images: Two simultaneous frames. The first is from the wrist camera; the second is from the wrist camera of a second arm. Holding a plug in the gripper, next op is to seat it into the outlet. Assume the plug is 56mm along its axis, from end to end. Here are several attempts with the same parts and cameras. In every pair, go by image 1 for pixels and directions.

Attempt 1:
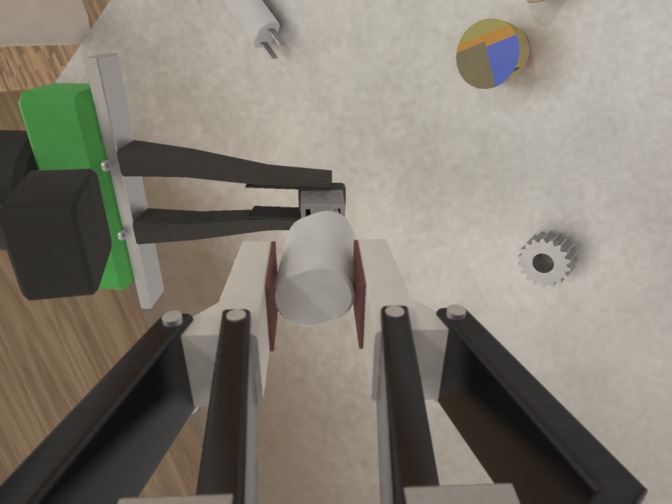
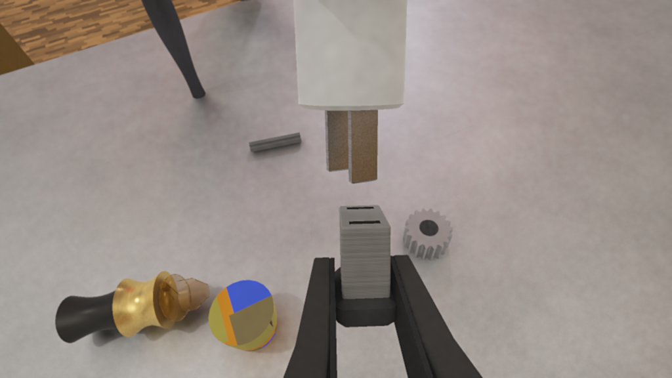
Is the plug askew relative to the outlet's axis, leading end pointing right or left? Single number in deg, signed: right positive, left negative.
+5
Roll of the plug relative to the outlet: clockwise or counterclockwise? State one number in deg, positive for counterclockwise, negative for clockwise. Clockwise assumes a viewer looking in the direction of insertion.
+23
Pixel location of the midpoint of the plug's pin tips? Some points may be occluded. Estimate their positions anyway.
(323, 220)

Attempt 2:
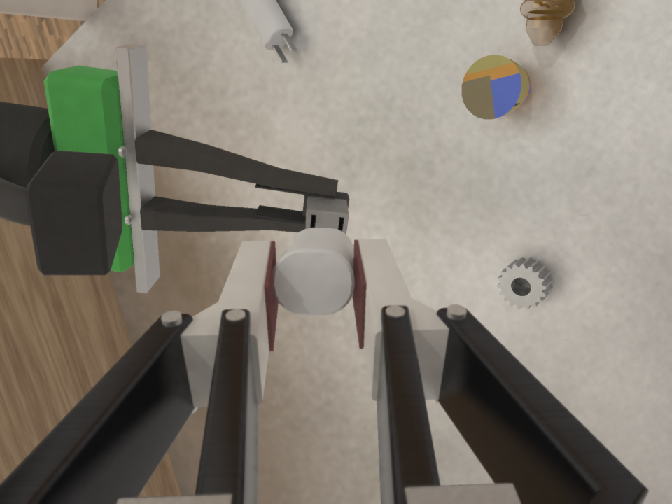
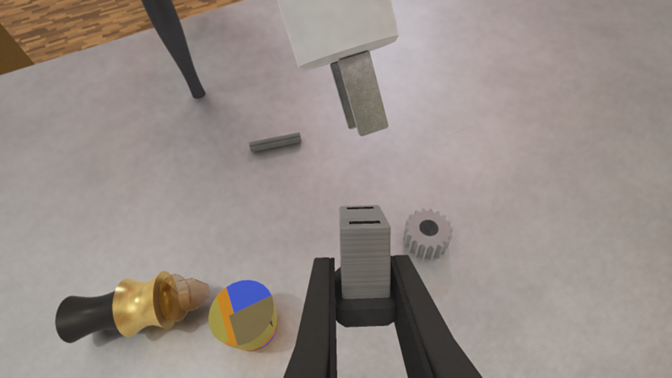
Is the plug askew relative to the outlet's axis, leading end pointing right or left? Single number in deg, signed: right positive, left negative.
+4
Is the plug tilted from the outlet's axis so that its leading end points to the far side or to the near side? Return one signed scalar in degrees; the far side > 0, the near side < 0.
+17
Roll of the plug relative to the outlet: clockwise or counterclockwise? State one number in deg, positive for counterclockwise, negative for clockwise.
+7
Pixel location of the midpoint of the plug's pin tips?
(324, 245)

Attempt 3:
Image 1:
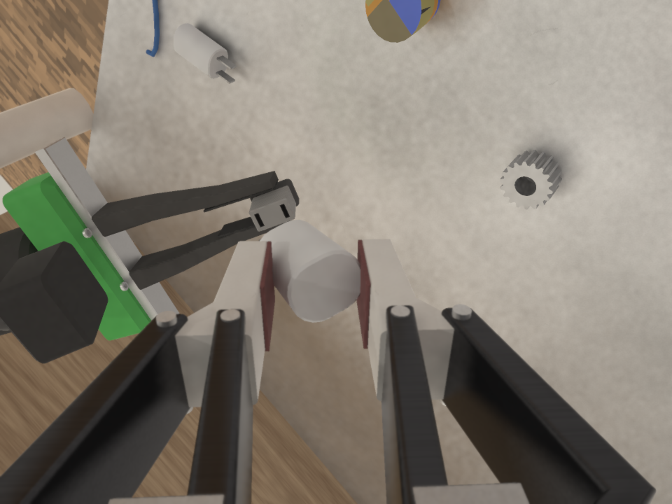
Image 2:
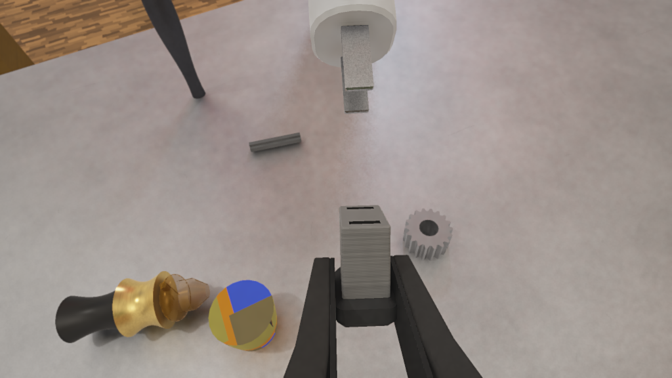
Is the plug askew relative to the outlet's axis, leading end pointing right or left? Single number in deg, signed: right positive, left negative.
-17
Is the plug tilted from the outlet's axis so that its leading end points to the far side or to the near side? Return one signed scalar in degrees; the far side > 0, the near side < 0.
+14
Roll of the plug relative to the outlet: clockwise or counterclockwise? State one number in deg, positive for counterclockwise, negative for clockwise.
0
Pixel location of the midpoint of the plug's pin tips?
(277, 238)
